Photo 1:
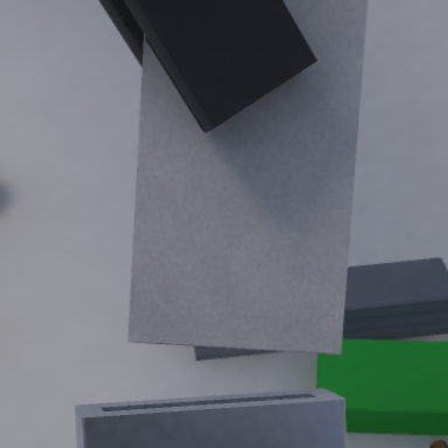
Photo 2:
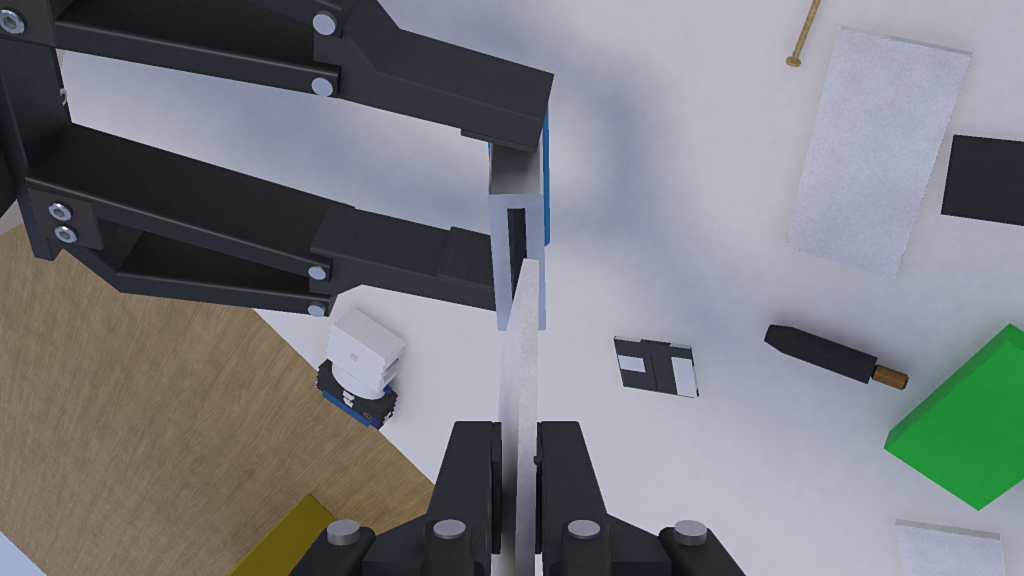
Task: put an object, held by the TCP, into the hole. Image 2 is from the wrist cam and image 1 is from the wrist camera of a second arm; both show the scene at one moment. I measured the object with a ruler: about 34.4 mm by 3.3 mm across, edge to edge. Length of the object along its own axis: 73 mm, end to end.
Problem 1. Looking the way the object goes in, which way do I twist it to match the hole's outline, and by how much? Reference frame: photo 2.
Counterclockwise, 11°
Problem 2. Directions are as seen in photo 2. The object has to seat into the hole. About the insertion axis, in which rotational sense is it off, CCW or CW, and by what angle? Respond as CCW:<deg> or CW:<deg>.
CW:11
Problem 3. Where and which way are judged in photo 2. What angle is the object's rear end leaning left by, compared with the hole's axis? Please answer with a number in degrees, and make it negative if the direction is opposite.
1
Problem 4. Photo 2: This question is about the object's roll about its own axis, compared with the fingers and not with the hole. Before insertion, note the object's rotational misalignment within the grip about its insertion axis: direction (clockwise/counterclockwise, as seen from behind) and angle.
Clockwise, 9°
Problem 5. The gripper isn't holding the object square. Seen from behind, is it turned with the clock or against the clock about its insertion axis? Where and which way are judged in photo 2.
It's turned with the clock.
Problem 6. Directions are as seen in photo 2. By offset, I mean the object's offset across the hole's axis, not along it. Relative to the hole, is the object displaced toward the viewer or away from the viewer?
Away from the viewer
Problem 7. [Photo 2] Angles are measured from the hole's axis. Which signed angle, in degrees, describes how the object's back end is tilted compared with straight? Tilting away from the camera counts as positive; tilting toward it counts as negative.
+5°
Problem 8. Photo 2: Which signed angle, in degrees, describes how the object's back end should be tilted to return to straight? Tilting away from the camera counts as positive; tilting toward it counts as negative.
-5°
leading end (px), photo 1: [234, 347]
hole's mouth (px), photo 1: [209, 402]
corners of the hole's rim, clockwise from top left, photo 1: [100, 407], [308, 393], [315, 397], [103, 411]
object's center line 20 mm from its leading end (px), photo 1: [242, 223]
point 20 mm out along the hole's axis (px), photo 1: [205, 279]
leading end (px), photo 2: [518, 308]
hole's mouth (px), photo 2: [518, 267]
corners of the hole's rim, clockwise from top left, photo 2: [507, 208], [525, 208], [529, 319], [513, 319]
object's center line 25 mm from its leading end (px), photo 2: [515, 404]
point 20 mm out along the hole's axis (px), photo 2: [518, 333]
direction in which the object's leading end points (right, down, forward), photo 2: [0.03, -0.77, 0.64]
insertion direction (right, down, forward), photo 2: [0.01, -0.71, 0.70]
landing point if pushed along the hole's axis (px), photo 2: [519, 281]
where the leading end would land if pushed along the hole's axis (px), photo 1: [235, 400]
